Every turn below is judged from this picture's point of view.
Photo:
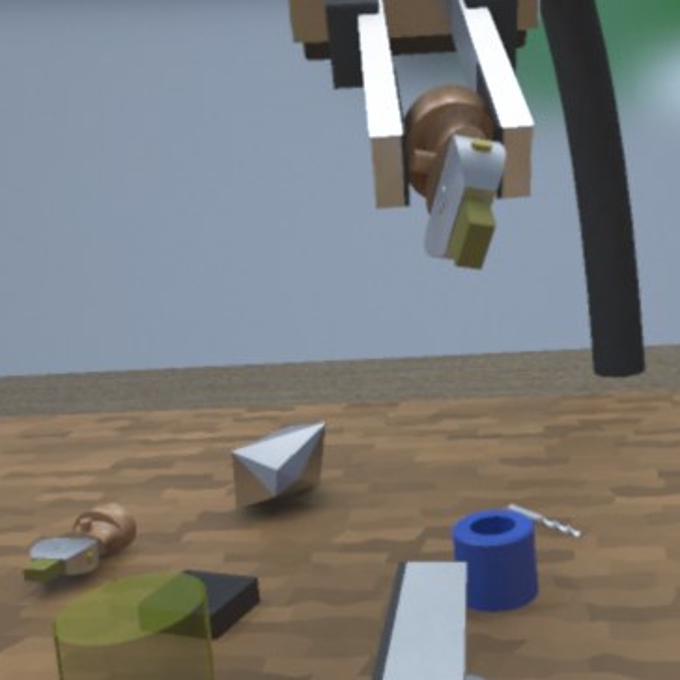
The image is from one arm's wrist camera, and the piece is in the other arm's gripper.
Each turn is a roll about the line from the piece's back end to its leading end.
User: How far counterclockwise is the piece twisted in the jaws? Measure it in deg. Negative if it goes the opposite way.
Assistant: -16
